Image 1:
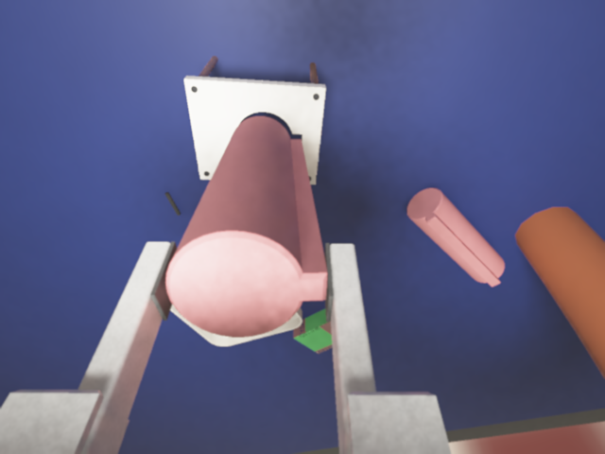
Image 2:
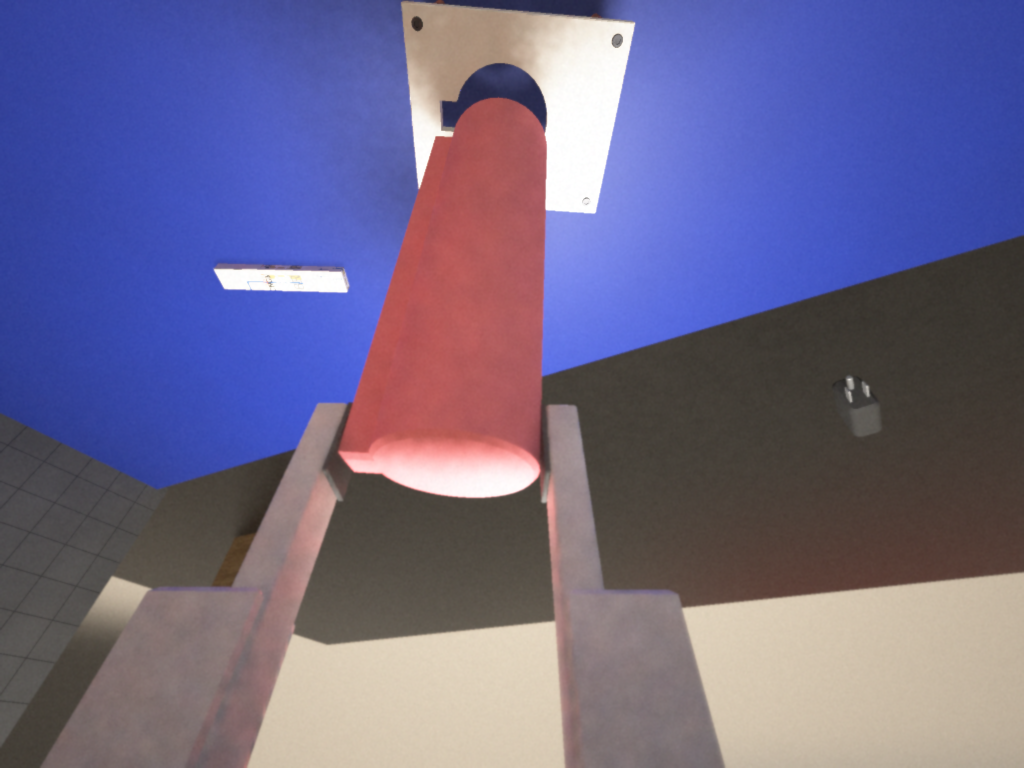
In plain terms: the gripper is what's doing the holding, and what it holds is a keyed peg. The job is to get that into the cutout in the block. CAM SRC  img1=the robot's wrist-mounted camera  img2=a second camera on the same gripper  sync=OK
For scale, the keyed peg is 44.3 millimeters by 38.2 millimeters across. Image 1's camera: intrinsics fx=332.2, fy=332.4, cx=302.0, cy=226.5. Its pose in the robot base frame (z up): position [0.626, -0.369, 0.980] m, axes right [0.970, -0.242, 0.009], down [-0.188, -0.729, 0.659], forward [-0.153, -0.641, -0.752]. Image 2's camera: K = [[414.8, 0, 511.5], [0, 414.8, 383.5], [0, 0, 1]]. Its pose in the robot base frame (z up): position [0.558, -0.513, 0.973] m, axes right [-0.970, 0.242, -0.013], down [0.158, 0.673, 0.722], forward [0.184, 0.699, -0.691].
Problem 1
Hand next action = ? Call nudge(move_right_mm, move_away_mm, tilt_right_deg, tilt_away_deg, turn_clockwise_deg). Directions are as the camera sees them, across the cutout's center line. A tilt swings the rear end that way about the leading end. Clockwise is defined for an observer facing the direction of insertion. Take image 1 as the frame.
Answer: nudge(1.2, 5.0, 0, 11, 3)
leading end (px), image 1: [261, 147]
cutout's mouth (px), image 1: [264, 139]
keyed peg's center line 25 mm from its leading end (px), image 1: [259, 160]
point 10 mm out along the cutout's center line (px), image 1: [263, 146]
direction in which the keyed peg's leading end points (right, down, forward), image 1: [-0.06, -0.50, 0.86]
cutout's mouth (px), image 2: [501, 120]
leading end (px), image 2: [499, 149]
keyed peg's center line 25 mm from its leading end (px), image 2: [494, 185]
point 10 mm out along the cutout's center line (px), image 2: [500, 127]
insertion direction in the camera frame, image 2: [0.01, -0.72, 0.69]
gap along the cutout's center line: 20.2 mm
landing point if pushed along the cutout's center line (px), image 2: [501, 134]
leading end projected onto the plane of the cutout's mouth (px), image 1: [263, 132]

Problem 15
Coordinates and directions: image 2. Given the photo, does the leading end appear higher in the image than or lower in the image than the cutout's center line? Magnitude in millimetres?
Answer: 5.1 mm lower
